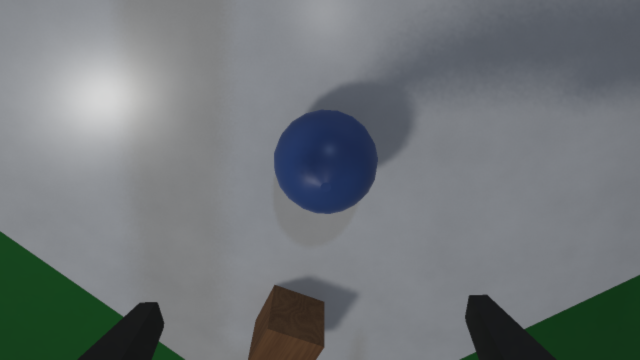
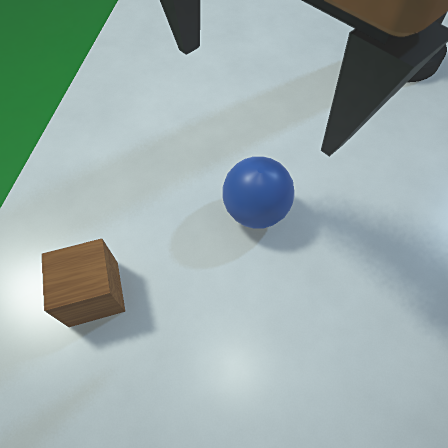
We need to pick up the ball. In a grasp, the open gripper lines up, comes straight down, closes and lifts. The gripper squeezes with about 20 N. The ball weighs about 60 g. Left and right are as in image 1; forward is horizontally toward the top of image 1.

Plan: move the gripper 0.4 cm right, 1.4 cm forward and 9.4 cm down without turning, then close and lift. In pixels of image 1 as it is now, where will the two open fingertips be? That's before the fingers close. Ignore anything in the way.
(226, 161) and (422, 154)

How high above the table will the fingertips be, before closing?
3.5 cm

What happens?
It's held firmly, and lifts cleanly.
